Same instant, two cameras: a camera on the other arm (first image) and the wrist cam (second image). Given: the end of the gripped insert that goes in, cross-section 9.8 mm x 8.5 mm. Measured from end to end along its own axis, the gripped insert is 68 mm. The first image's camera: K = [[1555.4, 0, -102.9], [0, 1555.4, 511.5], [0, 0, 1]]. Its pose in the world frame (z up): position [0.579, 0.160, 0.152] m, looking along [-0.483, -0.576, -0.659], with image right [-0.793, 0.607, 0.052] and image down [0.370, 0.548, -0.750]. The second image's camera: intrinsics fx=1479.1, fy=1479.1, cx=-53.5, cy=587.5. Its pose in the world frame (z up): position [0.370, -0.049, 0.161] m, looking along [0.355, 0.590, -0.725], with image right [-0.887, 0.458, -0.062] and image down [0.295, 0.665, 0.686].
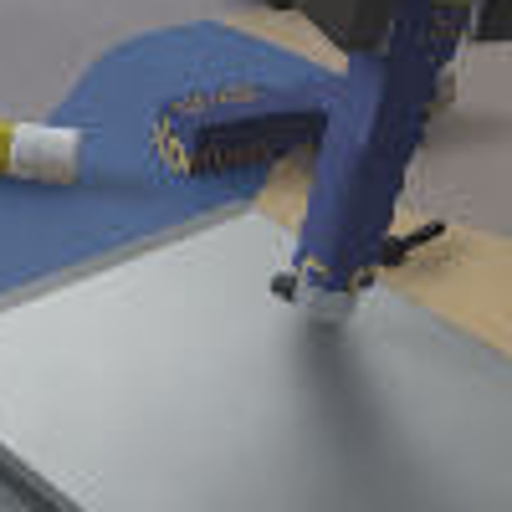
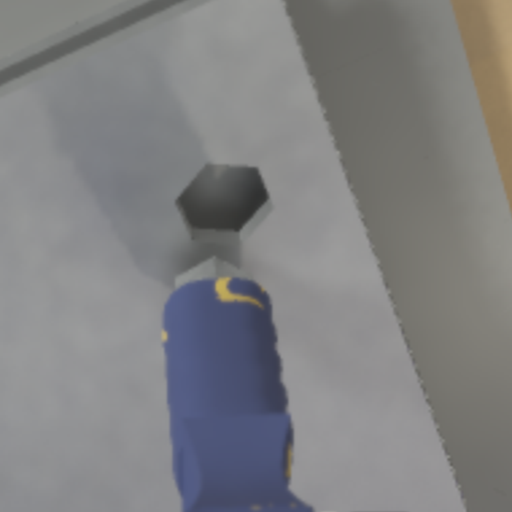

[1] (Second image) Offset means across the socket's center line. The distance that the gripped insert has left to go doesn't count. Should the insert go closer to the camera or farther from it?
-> Closer
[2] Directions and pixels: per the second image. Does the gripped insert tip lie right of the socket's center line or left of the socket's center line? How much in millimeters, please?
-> left, 2.5 mm
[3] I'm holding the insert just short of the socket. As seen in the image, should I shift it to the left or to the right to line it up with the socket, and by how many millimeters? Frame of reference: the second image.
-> To the right, 2.5 mm
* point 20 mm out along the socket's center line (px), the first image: (327, 180)
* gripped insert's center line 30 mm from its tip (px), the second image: (233, 459)
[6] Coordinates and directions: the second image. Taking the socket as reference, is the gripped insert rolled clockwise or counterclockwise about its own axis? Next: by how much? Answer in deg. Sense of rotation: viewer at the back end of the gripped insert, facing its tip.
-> clockwise, 21.3°
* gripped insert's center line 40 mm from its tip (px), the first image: (387, 73)
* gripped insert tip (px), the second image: (212, 292)
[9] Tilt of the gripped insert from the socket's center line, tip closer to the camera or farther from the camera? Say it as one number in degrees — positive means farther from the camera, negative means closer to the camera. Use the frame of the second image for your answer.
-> -0.1
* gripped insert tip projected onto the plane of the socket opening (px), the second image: (211, 280)
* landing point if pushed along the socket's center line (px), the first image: (319, 320)
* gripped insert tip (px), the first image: (323, 307)
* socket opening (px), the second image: (224, 205)
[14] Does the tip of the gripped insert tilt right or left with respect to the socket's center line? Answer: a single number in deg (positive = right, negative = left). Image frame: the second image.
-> 0.1
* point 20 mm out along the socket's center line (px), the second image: (239, 305)
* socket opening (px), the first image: (299, 288)
